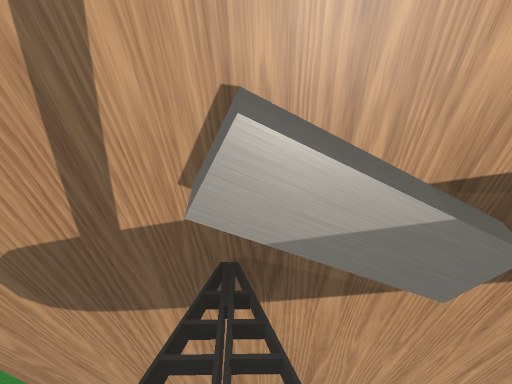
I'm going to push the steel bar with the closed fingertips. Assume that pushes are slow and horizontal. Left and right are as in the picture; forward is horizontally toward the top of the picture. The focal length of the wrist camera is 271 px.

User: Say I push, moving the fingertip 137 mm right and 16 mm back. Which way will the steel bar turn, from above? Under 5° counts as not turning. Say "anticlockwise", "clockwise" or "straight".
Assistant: straight

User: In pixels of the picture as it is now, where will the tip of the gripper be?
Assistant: (492, 283)
